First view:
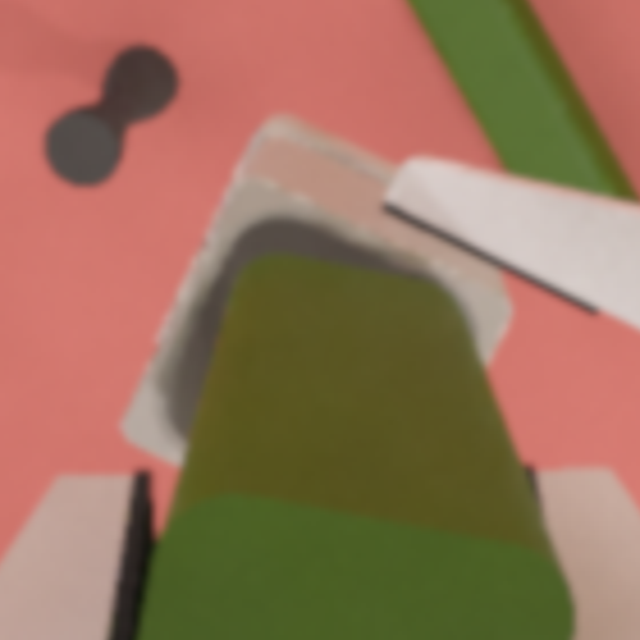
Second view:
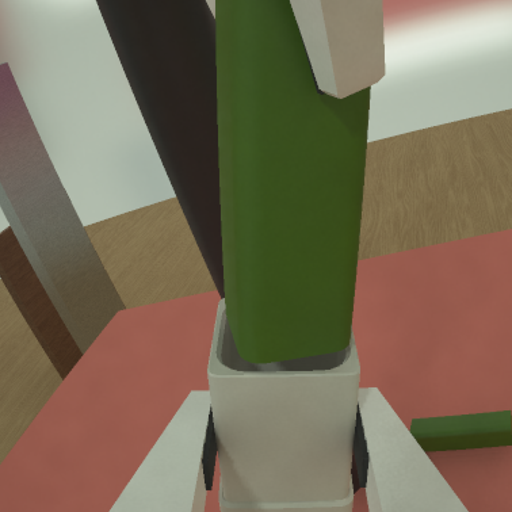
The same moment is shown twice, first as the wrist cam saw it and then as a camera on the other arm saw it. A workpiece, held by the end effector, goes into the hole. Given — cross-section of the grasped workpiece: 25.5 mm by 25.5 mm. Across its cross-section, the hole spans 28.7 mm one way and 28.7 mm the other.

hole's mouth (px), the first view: [314, 370]
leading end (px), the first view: [334, 381]
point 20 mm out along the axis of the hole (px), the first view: [305, 415]
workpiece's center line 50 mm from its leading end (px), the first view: [336, 516]
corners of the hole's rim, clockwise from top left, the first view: [252, 197], [489, 311], [375, 536], [142, 427]
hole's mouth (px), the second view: [283, 331]
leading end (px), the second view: [285, 324]
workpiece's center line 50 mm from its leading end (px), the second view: [289, 108]
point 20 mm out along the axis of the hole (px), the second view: [282, 256]
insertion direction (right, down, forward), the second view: [0.00, 0.87, 0.49]
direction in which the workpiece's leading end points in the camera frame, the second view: [-0.02, 0.86, 0.51]
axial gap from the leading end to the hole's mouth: 3 mm
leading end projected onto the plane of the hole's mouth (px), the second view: [285, 336]
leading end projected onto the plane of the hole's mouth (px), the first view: [335, 374]
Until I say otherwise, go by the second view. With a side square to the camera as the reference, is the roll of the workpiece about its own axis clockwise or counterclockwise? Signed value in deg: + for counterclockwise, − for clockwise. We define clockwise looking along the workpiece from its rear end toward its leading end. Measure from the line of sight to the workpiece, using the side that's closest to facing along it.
16
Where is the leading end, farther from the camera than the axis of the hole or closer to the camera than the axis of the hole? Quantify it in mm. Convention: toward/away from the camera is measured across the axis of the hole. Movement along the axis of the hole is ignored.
closer, 2 mm
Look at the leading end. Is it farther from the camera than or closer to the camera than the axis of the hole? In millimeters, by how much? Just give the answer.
closer, 2 mm
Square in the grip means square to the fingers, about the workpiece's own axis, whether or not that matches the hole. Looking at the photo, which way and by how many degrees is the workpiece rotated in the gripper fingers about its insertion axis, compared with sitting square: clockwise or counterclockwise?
clockwise, 12°
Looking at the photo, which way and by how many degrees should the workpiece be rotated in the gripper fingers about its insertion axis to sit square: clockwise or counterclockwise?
counterclockwise, 12°
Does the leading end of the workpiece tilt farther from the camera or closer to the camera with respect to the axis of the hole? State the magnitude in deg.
farther, 2°
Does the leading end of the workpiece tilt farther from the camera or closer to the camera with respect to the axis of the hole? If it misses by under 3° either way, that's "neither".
neither
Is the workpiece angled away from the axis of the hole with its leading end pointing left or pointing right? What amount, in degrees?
left, 1°
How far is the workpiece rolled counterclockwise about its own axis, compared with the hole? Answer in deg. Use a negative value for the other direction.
14
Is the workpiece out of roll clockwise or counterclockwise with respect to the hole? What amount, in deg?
counterclockwise, 14°
